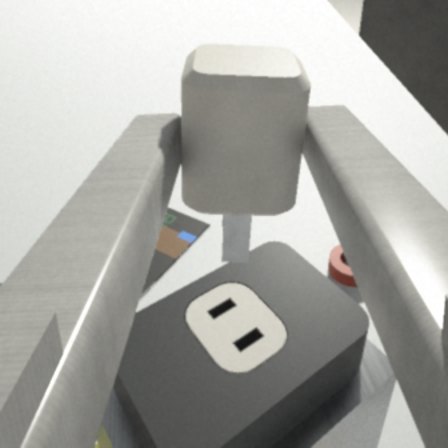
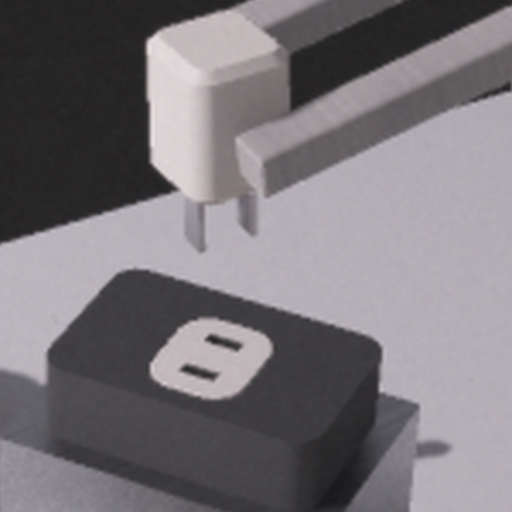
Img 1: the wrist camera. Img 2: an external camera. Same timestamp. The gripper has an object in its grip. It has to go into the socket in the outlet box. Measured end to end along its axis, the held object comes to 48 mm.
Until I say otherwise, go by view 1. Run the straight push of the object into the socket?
Not yet. Swing the object's rear end 3° left and 2° towards the camera, pivoting on its tip. Roll it 35° counterclockwise, as seen from its rear end. Shift the object 0.0008 m away from the camera. Then slide it straight in.

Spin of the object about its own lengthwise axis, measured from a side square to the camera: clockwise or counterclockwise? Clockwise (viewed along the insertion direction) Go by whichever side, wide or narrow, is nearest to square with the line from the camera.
Counterclockwise

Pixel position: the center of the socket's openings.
[234, 323]

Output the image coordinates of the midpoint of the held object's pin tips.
[234, 243]

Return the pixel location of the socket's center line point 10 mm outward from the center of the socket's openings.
[234, 298]

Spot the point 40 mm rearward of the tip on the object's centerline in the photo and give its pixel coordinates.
[243, 94]

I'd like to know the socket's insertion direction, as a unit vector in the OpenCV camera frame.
[0.00, 0.87, 0.49]

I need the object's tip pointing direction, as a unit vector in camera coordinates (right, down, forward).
[-0.05, 0.89, 0.45]

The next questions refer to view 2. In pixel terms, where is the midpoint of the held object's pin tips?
[221, 238]

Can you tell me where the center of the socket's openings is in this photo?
[211, 357]

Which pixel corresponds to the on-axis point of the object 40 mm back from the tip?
[218, 73]

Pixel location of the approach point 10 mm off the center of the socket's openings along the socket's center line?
[213, 320]

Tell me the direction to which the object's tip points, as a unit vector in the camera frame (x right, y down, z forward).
[0.06, 0.79, 0.60]

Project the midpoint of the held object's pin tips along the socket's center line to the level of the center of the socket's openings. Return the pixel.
[215, 356]

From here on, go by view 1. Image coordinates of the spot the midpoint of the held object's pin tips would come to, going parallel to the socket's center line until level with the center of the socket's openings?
[234, 325]

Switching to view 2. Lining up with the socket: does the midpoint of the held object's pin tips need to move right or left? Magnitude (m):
Left, 0.0007 m

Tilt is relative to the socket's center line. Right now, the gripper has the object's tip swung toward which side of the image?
Right

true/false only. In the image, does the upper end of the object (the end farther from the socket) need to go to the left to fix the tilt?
false
